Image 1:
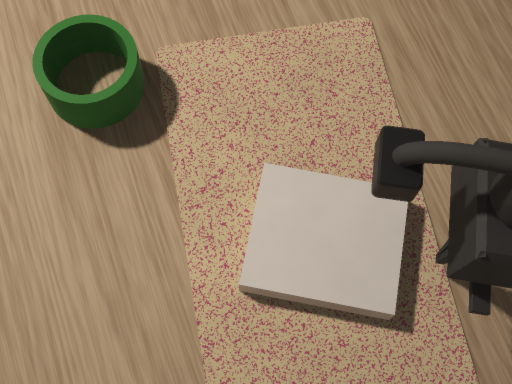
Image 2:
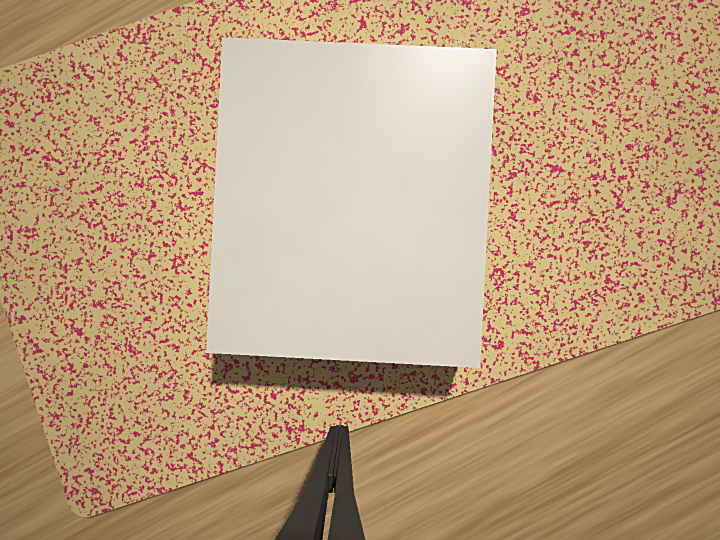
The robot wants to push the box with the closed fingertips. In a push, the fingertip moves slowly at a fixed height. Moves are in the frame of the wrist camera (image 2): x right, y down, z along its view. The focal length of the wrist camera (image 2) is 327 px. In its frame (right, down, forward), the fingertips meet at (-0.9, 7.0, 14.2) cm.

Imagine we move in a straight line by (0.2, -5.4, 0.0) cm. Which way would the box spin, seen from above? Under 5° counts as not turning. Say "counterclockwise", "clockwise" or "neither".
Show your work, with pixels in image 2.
The push goes from (339, 432) to (345, 306).
In image 2, it goes mostly up.
The center of mass is at (351, 207).
The push's line passes through the center of mass.
Pushing up, through the center of mass, slides it with almost no turn.
Answer: neither

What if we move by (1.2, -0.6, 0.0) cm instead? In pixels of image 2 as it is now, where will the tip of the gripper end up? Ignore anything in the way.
(367, 418)

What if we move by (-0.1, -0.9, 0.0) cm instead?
(337, 411)

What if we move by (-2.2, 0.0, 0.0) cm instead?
(288, 432)

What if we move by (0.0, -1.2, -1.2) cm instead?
(337, 416)

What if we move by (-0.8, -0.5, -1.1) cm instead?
(318, 432)

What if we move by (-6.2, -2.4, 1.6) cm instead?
(212, 365)

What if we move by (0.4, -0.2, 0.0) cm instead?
(348, 427)
